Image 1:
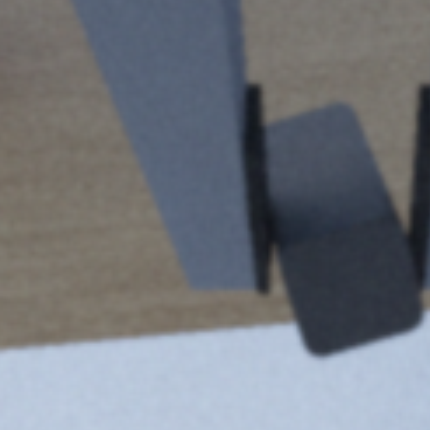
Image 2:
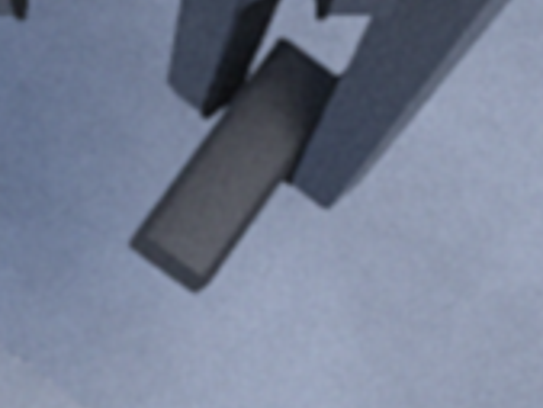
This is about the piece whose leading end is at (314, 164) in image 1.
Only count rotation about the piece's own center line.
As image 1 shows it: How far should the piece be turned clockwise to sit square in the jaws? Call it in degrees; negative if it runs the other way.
15
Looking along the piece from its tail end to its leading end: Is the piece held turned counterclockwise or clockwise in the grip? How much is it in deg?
Counterclockwise, 15 deg
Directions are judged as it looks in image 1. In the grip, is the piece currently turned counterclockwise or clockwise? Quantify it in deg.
Counterclockwise, 15 deg
